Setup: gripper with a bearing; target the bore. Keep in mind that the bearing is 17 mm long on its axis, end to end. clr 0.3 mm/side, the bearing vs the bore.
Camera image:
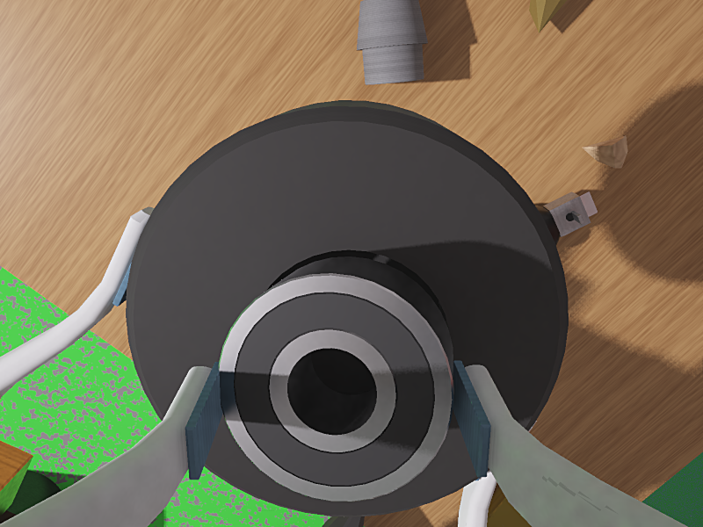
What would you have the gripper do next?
Tilt the bearing's rear end 9 deg to the right and 7 deg further from the camera, pivoting on its leading end. Then slide it straight in.
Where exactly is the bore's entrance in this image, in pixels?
(349, 346)
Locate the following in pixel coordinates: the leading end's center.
(349, 357)
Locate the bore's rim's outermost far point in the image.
(344, 433)
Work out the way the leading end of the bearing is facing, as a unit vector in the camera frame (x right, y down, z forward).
[0.16, -0.17, 0.97]
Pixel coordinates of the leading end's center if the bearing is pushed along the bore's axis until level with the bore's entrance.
(350, 345)
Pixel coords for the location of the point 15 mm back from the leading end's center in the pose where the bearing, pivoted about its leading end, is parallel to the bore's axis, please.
(346, 398)
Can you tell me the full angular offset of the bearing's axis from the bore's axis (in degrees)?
11 deg
